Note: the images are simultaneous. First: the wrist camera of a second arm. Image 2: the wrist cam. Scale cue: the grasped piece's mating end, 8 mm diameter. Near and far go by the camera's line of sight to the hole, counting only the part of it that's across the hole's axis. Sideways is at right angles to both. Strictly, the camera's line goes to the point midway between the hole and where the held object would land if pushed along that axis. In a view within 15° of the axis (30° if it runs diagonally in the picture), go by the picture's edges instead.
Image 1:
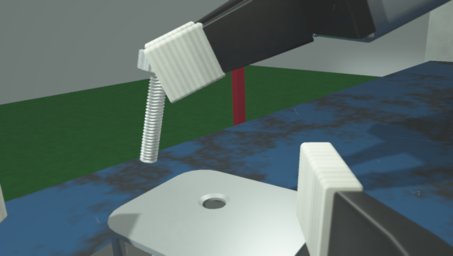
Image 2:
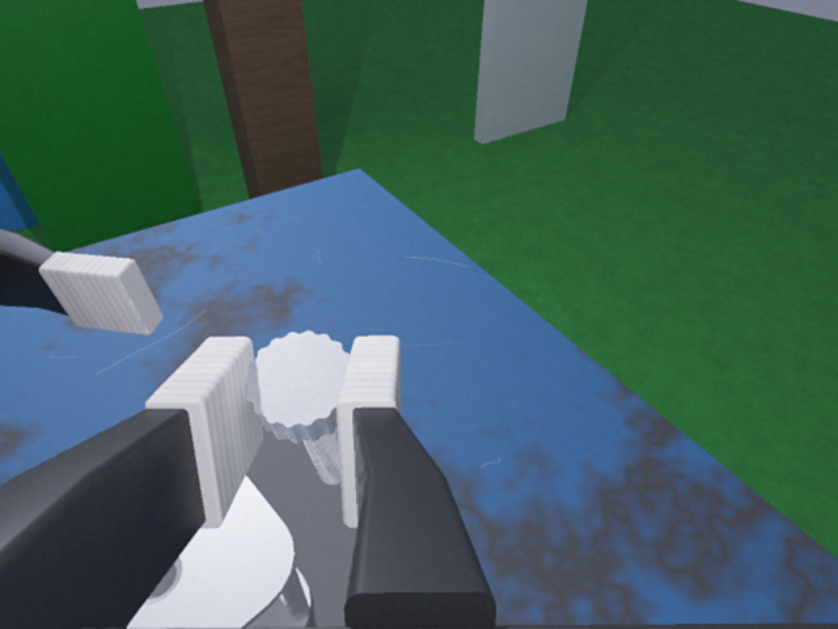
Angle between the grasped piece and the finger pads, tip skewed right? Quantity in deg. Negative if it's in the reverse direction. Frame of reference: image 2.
0
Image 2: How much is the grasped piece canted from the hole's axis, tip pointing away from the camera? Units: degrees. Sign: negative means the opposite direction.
+11
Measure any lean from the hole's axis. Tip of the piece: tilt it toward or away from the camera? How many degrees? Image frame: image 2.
Toward, 11°
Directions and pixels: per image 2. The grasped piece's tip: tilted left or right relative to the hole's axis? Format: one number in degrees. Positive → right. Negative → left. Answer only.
+7
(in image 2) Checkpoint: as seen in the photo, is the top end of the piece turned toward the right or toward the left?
left
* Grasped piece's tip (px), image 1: (148, 160)
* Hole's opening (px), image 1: (214, 200)
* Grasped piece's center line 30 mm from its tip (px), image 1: (156, 96)
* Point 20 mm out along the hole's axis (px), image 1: (211, 151)
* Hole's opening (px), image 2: (154, 576)
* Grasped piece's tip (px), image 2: (334, 469)
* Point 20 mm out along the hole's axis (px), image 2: (121, 534)
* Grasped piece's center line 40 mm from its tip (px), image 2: (307, 398)
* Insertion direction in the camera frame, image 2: [0.00, 0.74, 0.67]
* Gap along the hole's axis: 4 mm
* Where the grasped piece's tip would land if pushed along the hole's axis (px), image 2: (336, 479)
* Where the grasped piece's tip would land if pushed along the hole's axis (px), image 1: (149, 169)
